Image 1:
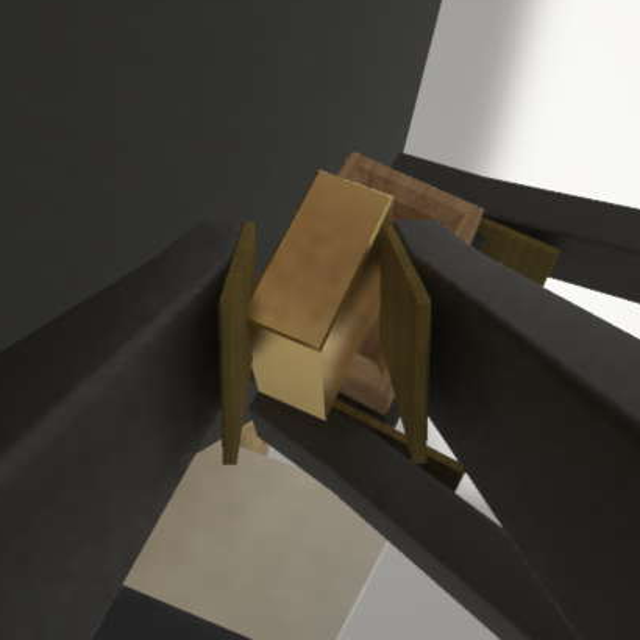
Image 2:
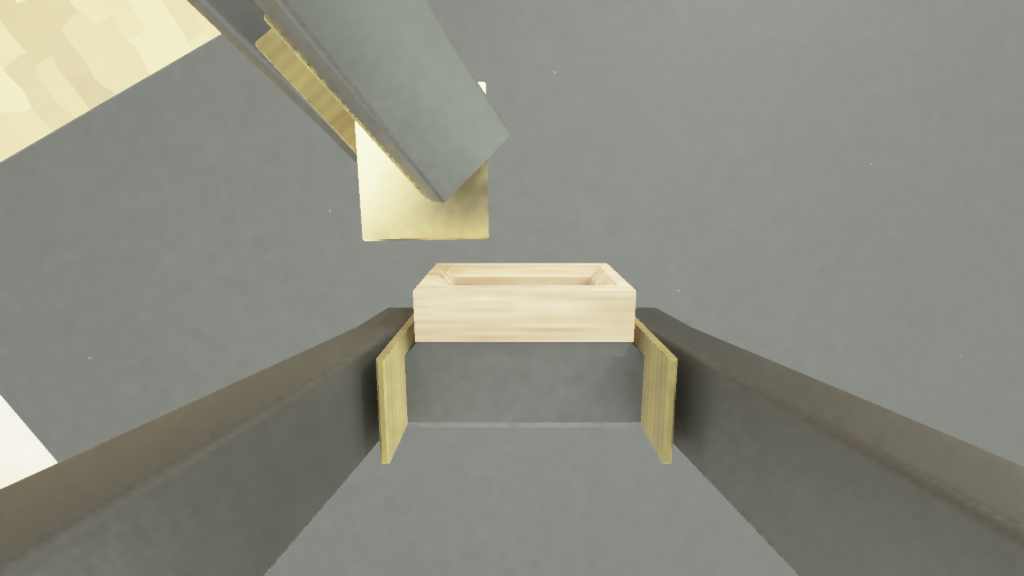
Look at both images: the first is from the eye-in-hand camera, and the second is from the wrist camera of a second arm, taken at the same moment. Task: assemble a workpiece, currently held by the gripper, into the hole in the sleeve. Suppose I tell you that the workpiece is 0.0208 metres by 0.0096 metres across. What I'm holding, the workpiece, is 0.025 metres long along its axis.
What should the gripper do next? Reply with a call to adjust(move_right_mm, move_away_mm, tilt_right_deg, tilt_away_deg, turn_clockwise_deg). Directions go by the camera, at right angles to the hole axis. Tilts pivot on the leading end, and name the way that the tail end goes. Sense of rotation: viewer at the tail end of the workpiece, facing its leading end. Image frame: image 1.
adjust(5.6, 15.6, 2, 0, 4)
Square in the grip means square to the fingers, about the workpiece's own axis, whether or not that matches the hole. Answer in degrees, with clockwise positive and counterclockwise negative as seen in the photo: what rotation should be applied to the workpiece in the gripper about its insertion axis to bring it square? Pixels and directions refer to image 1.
-25°
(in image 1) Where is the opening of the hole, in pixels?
(368, 262)
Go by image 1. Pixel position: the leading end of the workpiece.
(324, 337)
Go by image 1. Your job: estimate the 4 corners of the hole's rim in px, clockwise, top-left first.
(362, 178), (448, 217), (375, 357), (282, 310)
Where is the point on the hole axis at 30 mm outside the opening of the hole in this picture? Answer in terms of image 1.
(382, 151)
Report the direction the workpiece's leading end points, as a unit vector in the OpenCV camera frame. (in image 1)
[0.03, 0.53, 0.85]
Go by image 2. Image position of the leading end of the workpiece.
(428, 237)
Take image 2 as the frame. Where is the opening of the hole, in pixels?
(523, 274)
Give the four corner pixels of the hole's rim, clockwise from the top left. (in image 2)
(454, 266), (590, 266), (604, 282), (443, 282)
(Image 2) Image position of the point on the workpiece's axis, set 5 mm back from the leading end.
(427, 208)
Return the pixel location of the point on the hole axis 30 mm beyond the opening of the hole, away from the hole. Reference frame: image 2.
(523, 98)
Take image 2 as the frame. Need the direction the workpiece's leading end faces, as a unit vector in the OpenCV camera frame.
[0.01, 0.98, 0.19]
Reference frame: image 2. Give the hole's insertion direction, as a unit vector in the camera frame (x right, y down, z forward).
[0.00, 0.98, 0.21]
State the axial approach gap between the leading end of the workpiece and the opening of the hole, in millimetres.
6.8 mm
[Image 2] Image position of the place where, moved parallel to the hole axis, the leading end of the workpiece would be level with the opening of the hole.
(430, 275)
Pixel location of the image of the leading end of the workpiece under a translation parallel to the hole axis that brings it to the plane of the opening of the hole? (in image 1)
(323, 355)
